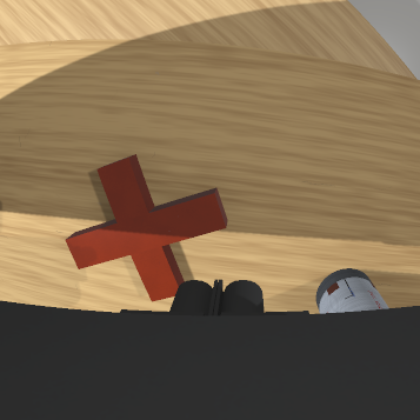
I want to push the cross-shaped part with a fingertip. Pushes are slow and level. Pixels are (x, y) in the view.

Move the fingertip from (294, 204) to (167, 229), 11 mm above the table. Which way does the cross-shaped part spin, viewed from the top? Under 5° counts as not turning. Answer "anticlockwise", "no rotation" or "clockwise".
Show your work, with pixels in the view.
In the view, it goes mostly left.
The center of mass is at (142, 230).
The push's line passes through the center of mass.
Pushing left, through the center of mass, slides it with almost no turn.
Answer: no rotation
